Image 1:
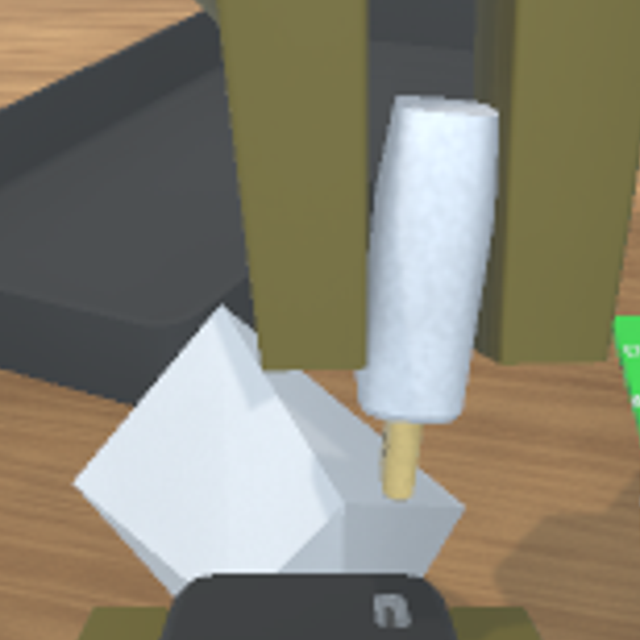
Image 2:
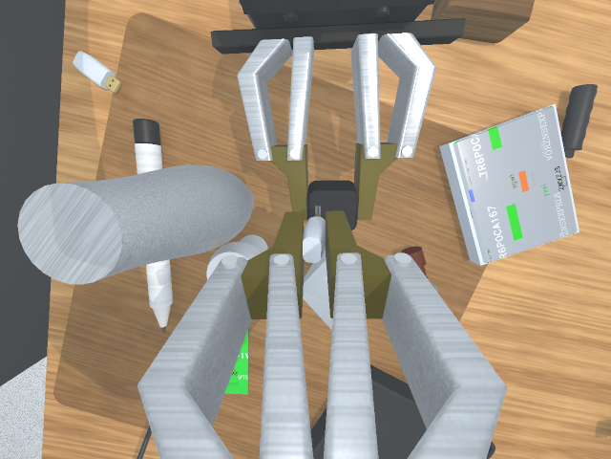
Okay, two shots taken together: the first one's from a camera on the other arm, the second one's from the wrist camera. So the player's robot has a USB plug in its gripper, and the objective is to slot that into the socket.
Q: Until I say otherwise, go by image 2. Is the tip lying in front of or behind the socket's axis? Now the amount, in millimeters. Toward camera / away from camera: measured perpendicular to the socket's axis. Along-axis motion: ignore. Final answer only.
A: 0.0 mm
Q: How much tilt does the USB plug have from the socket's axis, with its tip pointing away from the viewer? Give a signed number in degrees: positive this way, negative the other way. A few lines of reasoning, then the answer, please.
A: Tip at (318, 224)
20 mm back along its center line: (313, 242)
If it were straight, that would be at (318, 249)
The difference has a component of 6.7 px toward the viewer
At about 2.11 px/mm, that's 6.7 / 2.11 = 3.2 mm
Its rear end leans asin(3.2 / 20) = 9° that way, so its tip points away from the viewer
Answer: 9
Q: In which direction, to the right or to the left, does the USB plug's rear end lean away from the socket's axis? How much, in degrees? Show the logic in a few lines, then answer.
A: Tip at (318, 224)
20 mm back along its center line: (313, 242)
If it were straight, that would be at (318, 249)
The difference has a component of 4.3 px to the left
At about 2.55 px/mm, that's 4.3 / 2.55 = 1.7 mm
Its rear end leans asin(1.7 / 20) = 5° that way, so its tip points to the right
Answer: 5° left
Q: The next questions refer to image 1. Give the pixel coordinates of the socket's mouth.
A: (391, 610)
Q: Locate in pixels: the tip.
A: (395, 481)
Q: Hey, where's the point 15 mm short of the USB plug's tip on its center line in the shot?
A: (420, 292)
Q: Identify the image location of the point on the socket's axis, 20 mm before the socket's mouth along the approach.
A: (399, 372)
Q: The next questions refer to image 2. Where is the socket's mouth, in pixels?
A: (318, 213)
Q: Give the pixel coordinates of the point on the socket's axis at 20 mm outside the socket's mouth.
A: (318, 234)
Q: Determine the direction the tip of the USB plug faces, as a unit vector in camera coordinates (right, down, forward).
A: [0.13, -0.37, 0.92]
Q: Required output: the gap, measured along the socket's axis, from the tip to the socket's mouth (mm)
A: 11.3
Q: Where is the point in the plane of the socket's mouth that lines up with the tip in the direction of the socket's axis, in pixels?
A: (318, 213)
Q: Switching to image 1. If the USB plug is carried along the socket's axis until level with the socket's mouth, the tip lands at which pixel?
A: (390, 610)
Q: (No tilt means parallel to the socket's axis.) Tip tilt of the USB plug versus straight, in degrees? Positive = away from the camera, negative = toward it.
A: +9°
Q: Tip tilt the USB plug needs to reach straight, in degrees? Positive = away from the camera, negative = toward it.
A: -9°
